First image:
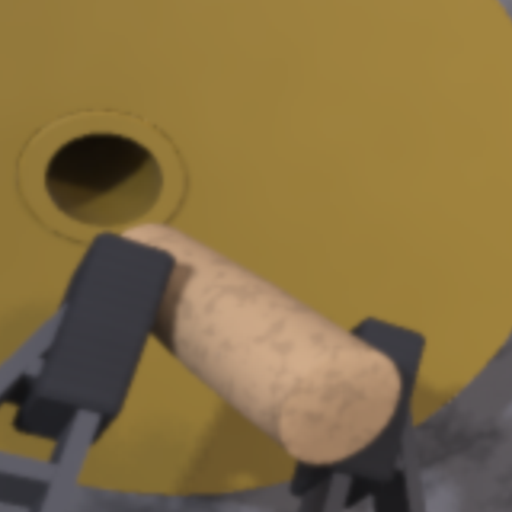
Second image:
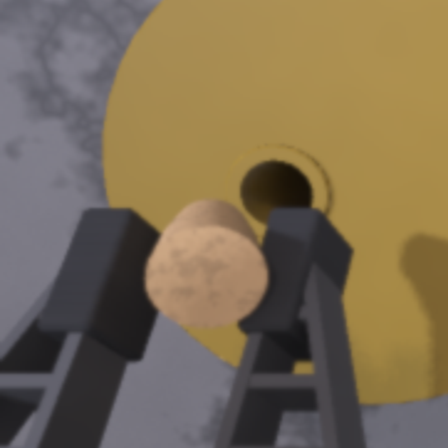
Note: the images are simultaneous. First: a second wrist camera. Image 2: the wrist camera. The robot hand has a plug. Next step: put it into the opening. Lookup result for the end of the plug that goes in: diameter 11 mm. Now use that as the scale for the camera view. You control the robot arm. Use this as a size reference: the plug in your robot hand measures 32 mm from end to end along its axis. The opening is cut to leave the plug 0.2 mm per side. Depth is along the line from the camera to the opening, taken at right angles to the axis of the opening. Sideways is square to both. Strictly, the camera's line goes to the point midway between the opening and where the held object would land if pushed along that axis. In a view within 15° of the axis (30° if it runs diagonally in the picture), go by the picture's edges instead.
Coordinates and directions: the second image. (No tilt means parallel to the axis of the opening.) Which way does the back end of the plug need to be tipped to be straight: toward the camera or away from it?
The back end needs to be tipped away from the camera.
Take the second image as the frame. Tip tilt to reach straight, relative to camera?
18.0° toward the camera.
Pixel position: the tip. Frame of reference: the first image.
[146, 264]
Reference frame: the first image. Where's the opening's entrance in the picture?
[105, 180]
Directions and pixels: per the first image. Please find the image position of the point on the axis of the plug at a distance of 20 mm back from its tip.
[262, 348]
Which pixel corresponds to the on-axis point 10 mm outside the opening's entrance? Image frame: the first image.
[120, 205]
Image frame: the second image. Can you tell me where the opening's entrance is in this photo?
[277, 194]
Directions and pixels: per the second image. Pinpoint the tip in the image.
[212, 230]
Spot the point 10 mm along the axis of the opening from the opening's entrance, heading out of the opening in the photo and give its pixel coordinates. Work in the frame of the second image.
[255, 203]
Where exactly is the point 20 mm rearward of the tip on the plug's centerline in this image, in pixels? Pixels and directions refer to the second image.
[209, 257]
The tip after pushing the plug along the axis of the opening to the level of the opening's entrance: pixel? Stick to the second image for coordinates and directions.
[277, 199]
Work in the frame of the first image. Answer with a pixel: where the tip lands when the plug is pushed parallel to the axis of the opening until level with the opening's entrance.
[102, 187]
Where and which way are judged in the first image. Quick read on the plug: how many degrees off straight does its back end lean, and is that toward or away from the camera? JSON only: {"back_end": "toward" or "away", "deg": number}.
{"back_end": "away", "deg": 13.8}
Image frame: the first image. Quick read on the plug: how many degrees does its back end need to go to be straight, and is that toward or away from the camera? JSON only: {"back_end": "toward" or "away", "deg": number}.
{"back_end": "toward", "deg": 13.8}
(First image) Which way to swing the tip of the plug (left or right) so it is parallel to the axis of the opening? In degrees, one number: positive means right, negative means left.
13.9
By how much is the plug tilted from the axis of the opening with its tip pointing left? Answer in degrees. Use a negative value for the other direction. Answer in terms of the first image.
13.9
